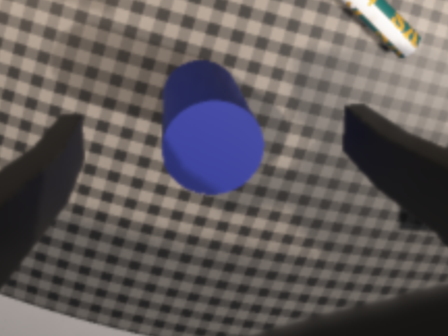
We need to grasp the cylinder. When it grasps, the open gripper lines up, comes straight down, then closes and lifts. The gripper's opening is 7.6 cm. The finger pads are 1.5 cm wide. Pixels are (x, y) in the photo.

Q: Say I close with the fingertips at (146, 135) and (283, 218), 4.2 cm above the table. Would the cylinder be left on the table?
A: Yes
